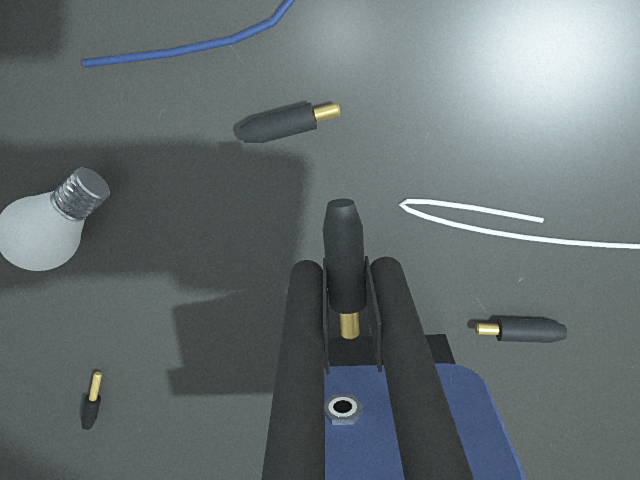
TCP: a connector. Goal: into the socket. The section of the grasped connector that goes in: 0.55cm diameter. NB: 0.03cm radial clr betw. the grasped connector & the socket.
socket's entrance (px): (342, 406)
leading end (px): (350, 335)
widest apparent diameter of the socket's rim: 19 px
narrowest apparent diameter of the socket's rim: 13 px
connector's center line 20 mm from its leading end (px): (346, 276)
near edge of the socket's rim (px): (342, 413)
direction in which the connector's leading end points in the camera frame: [0.09, 0.92, 0.39]
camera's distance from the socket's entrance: 16.7 cm
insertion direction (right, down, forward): [0.06, 0.92, 0.38]
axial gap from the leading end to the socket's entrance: 25 mm
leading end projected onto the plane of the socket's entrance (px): (353, 402)
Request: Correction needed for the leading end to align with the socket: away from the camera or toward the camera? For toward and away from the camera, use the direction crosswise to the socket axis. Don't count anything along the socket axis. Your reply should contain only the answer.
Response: toward
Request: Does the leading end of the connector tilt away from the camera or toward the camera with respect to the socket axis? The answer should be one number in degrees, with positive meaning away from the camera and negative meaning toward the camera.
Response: 1
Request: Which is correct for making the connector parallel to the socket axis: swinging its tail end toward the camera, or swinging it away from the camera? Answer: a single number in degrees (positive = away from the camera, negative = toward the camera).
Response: 1
